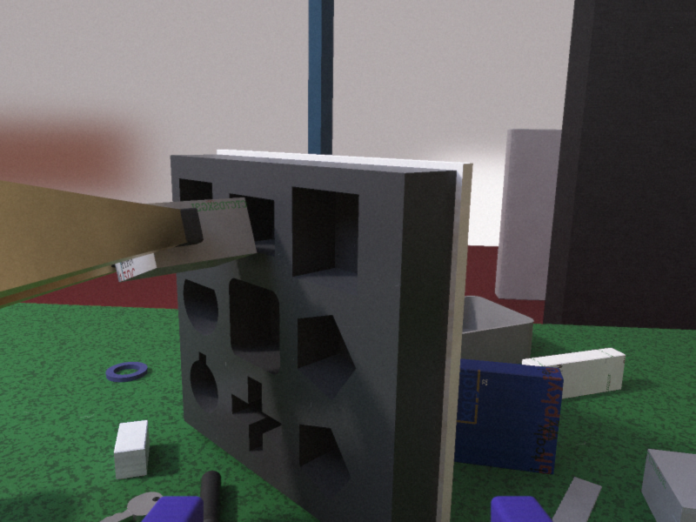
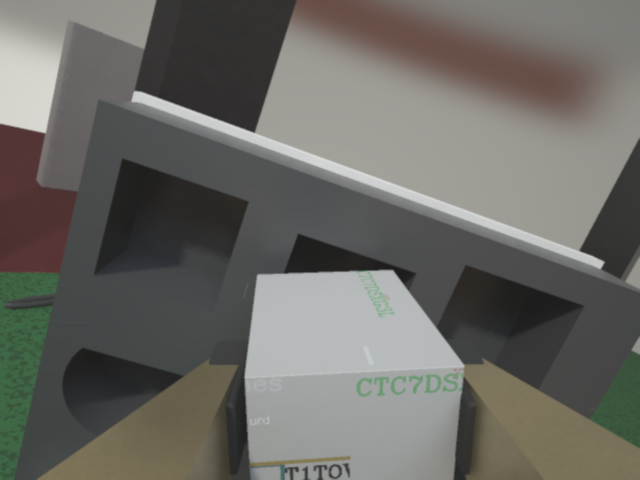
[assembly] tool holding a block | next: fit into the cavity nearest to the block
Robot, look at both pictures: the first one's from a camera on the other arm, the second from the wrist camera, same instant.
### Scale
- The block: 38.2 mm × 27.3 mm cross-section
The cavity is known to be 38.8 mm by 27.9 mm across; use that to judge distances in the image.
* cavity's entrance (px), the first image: [251, 223]
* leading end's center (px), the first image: [229, 233]
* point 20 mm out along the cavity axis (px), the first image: [216, 227]
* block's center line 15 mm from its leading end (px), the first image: [203, 236]
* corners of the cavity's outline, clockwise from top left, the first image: [229, 193], [274, 200], [274, 256], [230, 245]
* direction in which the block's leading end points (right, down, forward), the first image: [0.68, -0.13, 0.72]
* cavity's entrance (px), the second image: [342, 294]
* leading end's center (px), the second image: [325, 316]
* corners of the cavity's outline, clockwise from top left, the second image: [298, 233], [416, 273], [382, 350], [268, 315]
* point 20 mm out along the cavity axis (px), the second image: [349, 322]
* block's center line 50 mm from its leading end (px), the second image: [354, 432]
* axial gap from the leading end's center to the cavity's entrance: 10.3 mm
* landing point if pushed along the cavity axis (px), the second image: [323, 302]
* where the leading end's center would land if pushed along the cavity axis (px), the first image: [246, 231]
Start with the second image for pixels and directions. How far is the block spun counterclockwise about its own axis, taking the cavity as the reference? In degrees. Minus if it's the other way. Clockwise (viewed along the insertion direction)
20
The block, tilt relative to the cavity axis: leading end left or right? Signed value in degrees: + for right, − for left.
-2
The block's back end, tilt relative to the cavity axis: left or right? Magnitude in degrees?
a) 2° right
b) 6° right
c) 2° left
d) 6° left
a
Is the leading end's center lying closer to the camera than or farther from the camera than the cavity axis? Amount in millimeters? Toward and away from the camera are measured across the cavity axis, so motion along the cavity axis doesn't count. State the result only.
farther, 1.5 mm
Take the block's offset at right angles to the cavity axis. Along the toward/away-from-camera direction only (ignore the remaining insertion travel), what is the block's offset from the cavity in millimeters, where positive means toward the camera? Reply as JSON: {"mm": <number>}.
{"mm": -1.5}
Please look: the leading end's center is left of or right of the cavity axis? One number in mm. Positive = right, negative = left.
-6.2
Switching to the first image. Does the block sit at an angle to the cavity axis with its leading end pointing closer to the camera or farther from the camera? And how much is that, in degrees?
farther, 2°
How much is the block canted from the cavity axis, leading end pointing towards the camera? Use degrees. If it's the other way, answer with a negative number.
-2
